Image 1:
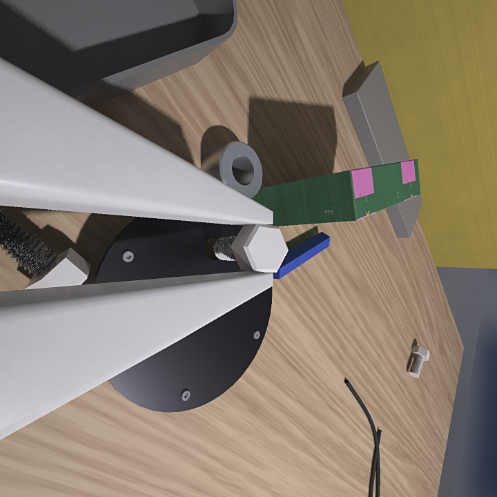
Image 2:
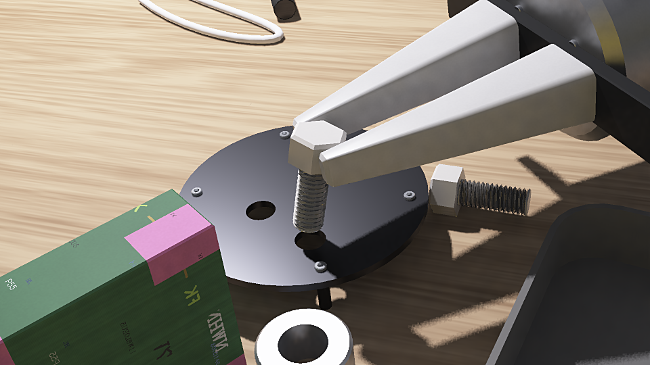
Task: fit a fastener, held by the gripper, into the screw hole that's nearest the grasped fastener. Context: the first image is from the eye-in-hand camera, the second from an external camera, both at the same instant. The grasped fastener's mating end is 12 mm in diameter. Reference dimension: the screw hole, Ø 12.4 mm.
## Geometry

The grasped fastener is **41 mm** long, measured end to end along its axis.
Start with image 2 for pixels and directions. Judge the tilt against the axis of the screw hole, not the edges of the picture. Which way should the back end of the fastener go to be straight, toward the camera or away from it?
Toward the camera, by 4°.
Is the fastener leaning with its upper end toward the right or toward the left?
Its upper end is leaning toward the right.
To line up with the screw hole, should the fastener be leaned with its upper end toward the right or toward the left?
Its upper end should be leaned toward the left.
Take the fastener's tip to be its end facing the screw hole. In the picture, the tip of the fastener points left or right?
left
